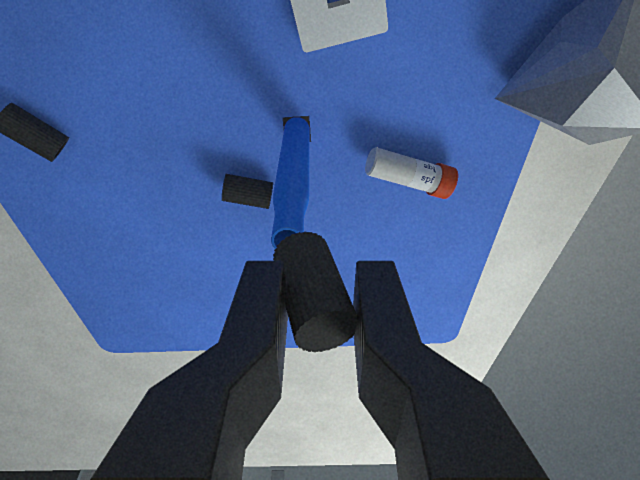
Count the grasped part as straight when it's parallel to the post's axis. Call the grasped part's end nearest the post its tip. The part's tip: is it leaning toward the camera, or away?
toward

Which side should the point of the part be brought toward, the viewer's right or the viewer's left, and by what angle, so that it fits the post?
The viewer's right, 15.0°

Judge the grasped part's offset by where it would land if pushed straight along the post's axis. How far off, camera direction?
3.9 mm too close to the camera.

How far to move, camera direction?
3.9 mm away from the camera.

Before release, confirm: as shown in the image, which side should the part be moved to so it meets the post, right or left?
Left

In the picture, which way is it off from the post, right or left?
right
